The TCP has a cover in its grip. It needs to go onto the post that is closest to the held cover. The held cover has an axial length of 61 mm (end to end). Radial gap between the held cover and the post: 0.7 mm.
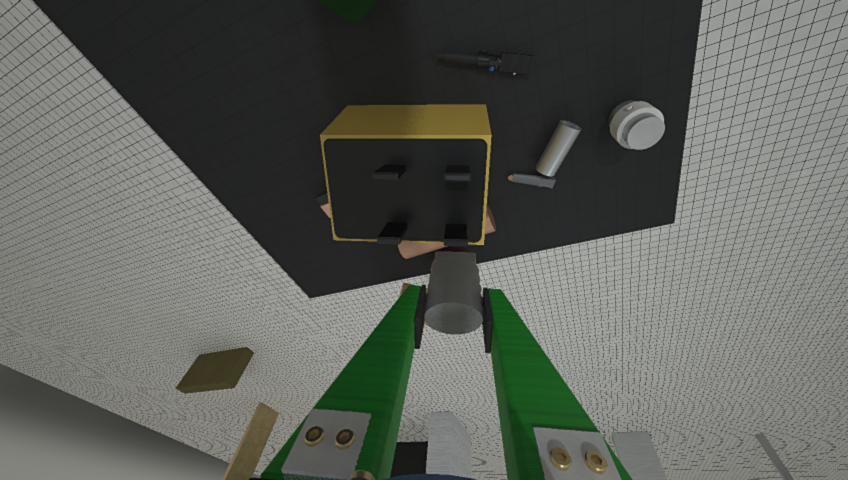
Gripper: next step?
It's lined up and straight, so guide it straight on.

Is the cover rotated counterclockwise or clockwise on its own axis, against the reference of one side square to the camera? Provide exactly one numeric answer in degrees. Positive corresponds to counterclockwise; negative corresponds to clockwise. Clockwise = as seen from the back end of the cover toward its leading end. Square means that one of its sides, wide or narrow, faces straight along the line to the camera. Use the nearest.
0.0
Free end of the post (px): [455, 243]
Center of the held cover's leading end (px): [455, 260]
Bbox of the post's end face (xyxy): [445, 241, 466, 245]
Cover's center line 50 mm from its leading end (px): [453, 305]
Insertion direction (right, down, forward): [0.09, -0.37, 0.92]
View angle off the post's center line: 22.7°
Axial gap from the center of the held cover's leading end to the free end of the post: 29 mm
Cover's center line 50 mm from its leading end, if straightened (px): [453, 305]
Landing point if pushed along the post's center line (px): [455, 243]
